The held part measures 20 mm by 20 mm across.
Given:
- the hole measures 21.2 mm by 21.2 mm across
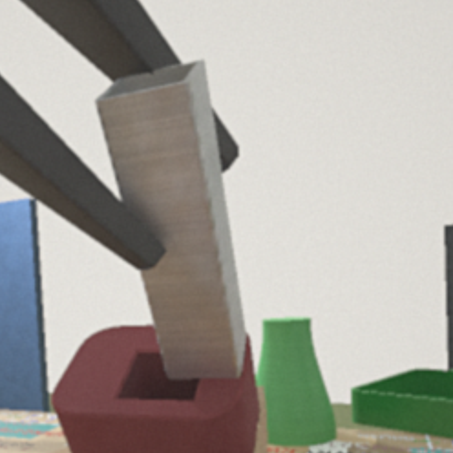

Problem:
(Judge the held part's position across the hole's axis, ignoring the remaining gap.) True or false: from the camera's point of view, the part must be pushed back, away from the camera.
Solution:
False
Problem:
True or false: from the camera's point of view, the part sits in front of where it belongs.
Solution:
False
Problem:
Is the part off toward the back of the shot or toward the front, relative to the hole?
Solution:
Toward the back
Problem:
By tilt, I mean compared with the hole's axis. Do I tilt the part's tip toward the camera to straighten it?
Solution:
Yes.
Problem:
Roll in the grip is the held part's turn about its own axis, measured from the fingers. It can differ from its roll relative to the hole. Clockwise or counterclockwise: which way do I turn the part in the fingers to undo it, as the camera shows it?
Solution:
clockwise
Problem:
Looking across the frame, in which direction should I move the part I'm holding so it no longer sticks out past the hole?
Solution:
To the left.
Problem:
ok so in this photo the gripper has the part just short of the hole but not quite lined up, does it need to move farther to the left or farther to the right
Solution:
farther to the left
